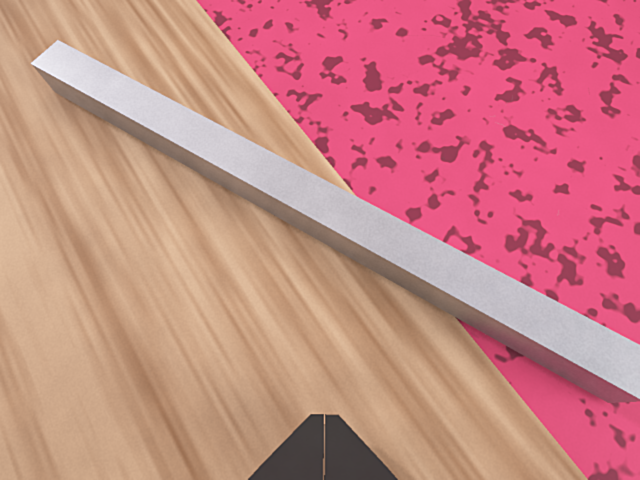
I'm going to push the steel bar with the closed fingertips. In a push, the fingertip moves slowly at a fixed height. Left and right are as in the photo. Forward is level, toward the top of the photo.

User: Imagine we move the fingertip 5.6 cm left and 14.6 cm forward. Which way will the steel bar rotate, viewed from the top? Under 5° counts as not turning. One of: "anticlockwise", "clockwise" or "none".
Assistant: clockwise

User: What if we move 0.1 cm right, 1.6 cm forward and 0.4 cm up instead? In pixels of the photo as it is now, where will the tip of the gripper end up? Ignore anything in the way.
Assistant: (327, 374)

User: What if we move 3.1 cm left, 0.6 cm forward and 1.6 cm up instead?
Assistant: (218, 405)
